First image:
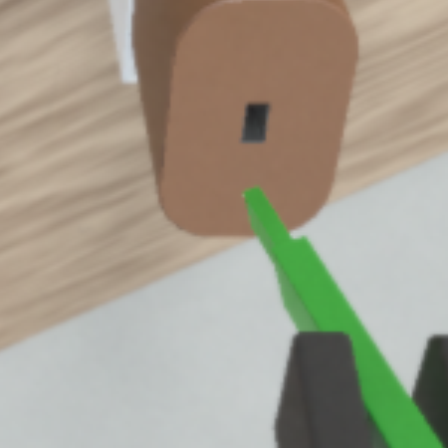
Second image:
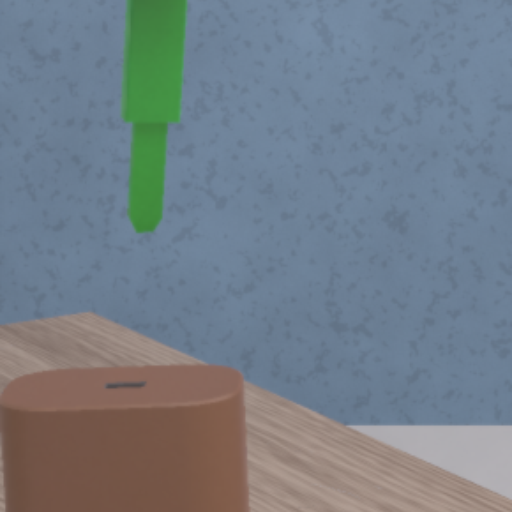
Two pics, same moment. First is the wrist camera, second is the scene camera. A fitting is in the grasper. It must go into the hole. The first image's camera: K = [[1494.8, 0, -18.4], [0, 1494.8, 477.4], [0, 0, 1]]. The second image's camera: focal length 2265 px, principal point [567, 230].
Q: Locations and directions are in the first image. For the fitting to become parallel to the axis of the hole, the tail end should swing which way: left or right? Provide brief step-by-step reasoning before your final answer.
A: Tip at [249, 198]
30 mm back along its center line: [350, 362]
If it were straight, that would be at [300, 397]
The difference has a component of 56.8 px right
At about 12.23 px/mm, that's 56.8 / 12.23 = 4.6 mm
Its tail end leans asin(4.6 / 30) = 9° that way, so its tip points left
=> Left
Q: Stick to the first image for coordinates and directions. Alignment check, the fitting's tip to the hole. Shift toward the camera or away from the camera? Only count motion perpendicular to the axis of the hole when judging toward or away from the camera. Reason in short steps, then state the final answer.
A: The first image: tip at [249, 198], hole at [255, 123]
The second image: tip at [143, 231], hole at [125, 384]
Let g be the gap along the axis, d the offset away from the first image's camera, and s the offset to the right in the first image
s ≈ -2.5 mm
In the first image it looks 6.8 mm out along the axis: 0.54 g + 0.84 d + 0.01 s = 6.8
In the second image it looks 19.3 mm out along the axis: 0.97 g - 0.06 d - 0.24 s = 19.3
Solving: g = 19.0 mm, d = -4.1 mm
=> Away
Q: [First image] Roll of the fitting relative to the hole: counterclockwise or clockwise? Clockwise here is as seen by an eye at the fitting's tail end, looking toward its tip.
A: Counterclockwise
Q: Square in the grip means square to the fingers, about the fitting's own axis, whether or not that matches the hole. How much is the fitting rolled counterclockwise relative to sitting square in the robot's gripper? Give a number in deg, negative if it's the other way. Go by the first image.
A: 19
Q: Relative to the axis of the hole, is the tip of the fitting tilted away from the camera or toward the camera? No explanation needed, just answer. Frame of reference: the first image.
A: Away
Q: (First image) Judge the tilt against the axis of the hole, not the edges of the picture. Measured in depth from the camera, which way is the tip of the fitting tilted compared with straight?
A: Away from the camera
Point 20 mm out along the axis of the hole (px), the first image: [284, 228]
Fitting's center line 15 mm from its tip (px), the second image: [150, 117]
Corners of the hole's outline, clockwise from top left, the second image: [107, 383], [144, 382], [143, 386], [105, 387]
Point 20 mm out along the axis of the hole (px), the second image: [116, 230]
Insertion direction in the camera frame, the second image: [0.02, 0.98, 0.19]
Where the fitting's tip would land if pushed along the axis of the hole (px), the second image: [151, 376]
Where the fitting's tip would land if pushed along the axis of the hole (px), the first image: [224, 99]
